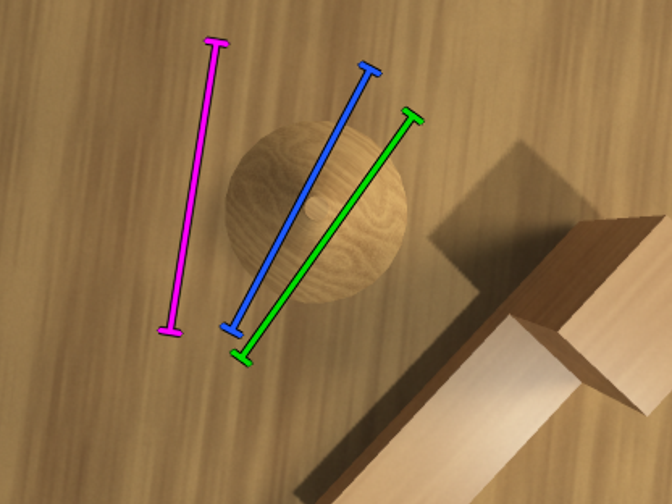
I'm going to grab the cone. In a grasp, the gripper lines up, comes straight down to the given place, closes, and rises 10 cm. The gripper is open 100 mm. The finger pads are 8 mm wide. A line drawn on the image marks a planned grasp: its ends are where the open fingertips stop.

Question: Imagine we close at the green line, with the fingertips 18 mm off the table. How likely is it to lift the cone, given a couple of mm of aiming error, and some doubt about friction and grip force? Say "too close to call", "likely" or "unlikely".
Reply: unlikely
